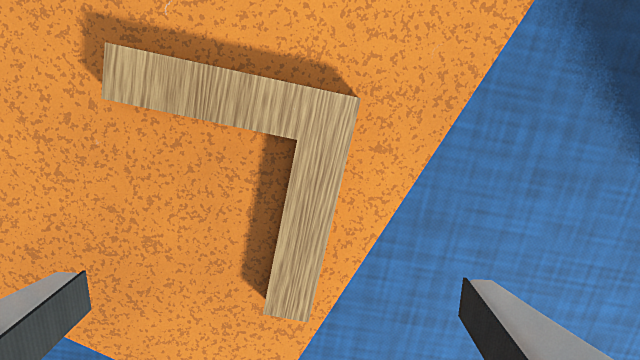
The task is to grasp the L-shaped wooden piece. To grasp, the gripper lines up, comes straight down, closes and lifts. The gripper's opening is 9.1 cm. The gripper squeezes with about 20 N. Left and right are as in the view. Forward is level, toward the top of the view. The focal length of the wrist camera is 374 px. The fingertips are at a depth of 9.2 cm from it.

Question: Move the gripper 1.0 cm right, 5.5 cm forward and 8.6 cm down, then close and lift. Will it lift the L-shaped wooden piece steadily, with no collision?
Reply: No.

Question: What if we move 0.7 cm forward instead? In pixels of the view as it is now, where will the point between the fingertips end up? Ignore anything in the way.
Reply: (274, 266)

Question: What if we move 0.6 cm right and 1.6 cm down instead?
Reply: (301, 262)

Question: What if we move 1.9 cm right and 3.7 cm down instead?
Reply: (344, 234)

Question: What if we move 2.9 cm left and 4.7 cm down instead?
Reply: (211, 224)
